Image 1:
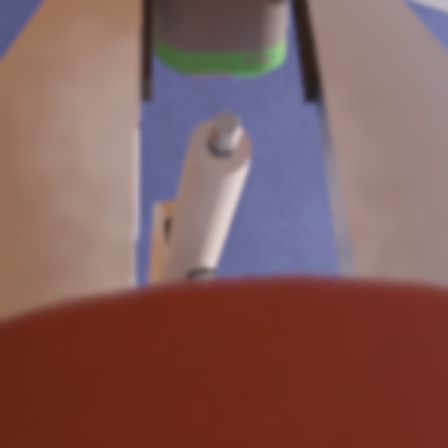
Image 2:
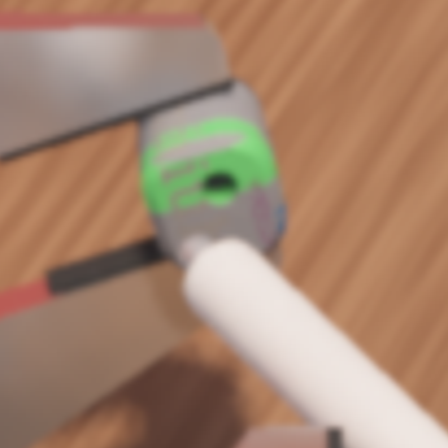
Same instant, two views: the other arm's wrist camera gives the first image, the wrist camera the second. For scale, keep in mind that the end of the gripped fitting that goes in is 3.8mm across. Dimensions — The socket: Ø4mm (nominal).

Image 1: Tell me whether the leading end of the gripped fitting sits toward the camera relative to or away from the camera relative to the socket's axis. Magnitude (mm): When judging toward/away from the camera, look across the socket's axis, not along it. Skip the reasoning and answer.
toward, 4.0 mm
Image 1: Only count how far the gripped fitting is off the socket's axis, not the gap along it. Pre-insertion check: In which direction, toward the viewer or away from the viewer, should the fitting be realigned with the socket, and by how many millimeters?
Away from the viewer, 4.0 mm
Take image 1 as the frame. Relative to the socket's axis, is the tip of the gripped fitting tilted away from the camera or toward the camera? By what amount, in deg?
toward, 22°
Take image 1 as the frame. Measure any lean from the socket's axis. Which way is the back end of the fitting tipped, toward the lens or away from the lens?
Away from the lens
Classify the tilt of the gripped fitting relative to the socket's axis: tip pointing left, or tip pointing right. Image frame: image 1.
right
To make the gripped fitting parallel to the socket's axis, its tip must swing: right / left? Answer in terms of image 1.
left
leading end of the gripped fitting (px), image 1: (226, 123)
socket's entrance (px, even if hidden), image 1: (237, 44)
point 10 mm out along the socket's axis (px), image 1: (234, 106)
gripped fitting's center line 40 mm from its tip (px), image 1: (191, 253)
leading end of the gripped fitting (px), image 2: (194, 251)
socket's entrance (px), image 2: (219, 187)
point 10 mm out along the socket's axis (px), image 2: (227, 233)
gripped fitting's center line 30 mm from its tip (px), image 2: (341, 394)
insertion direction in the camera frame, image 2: [-0.12, -0.55, 0.83]
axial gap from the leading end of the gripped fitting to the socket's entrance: 9.7 mm
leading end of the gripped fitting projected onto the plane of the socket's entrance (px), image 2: (188, 207)
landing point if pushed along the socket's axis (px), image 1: (229, 61)
